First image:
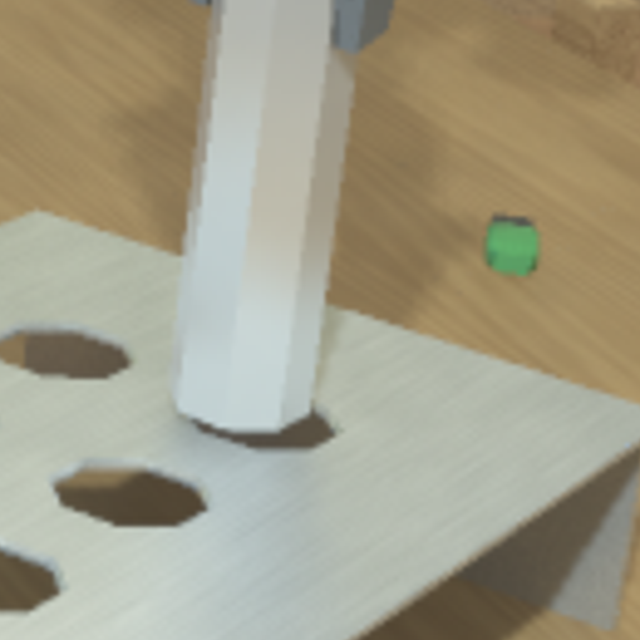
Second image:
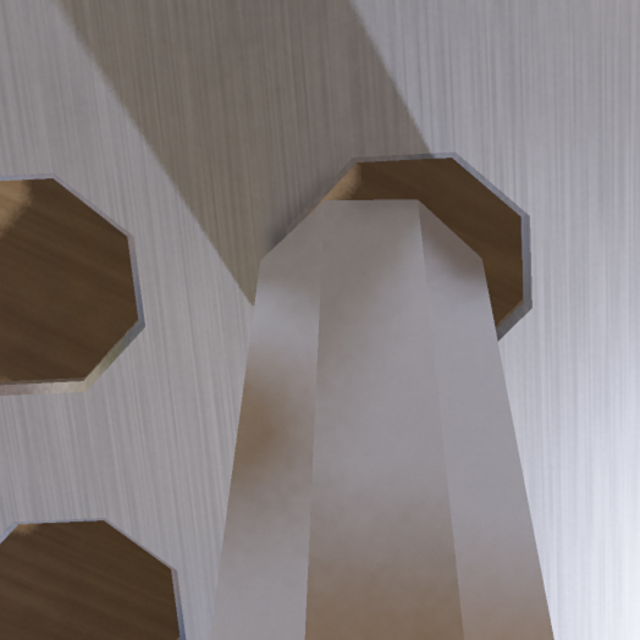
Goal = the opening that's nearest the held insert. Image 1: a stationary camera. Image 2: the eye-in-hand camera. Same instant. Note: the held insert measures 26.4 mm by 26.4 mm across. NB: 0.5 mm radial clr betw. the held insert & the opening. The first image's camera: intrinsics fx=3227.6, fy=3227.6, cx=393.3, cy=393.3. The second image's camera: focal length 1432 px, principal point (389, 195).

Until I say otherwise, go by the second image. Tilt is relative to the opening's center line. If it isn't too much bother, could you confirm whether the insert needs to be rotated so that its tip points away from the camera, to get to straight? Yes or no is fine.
Yes
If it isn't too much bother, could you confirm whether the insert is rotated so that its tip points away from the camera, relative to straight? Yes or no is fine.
No
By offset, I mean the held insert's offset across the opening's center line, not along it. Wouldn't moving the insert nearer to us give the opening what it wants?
Yes
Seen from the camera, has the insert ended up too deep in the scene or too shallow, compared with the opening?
Too deep
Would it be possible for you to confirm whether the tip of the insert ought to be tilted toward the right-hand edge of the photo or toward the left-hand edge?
It ought to be tilted toward the right-hand edge.
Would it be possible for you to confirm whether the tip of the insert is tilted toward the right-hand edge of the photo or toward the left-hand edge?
It is tilted toward the left-hand edge.
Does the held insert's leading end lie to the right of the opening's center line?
No
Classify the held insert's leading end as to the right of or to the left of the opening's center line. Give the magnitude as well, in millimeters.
4.7 mm left
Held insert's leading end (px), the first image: (238, 402)
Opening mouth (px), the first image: (264, 418)
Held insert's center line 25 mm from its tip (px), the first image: (252, 286)
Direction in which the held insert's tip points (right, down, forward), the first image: [-0.13, 0.89, 0.43]
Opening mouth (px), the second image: (410, 268)
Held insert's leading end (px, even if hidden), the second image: (371, 297)
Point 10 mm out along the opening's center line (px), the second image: (411, 302)
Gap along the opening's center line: 2.7 mm
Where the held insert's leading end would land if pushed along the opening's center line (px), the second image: (371, 288)
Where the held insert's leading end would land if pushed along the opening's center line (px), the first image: (236, 414)
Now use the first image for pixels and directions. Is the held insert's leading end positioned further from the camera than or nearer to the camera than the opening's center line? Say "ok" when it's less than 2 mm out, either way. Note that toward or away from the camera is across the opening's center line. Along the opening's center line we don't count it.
ok
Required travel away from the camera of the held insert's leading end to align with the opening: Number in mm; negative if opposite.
-0.2
